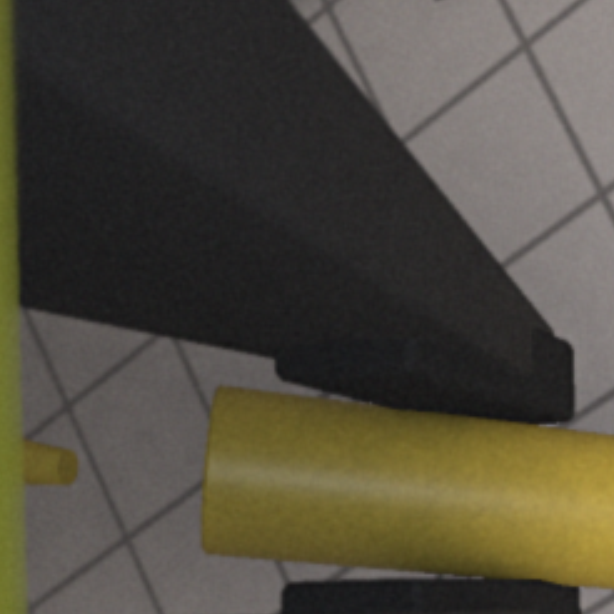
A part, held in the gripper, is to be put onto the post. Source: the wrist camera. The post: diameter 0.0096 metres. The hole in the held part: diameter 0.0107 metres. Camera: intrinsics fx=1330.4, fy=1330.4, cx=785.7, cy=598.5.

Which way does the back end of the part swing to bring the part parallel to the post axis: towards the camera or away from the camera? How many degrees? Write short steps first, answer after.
If it were straight, the part would be seen about 65° from end-on
It's seen about 86° from end-on
Its back end leans 86 - 65 = 21° away from the camera, so its leading end points towards the camera
=> Towards, 21 degrees
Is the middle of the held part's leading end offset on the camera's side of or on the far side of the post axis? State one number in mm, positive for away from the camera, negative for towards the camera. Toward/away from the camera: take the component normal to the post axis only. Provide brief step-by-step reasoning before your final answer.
Leading end at (209, 469), post at (68, 467)
Gap along the axis ≈ 9.1 mm
Pushed straight on, it lands at (100, 456)
Its miss has a component of 31.2 px away from the camera
Scale that way ≈ 6.94 px/mm
Offset = 31.2 / 6.94 = 4.5 mm
=> +4.5
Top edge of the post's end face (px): (70, 449)
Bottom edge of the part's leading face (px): (202, 554)
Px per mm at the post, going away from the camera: 7.2
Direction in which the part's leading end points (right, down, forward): [-0.94, -0.08, -0.34]
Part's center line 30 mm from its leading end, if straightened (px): (572, 514)
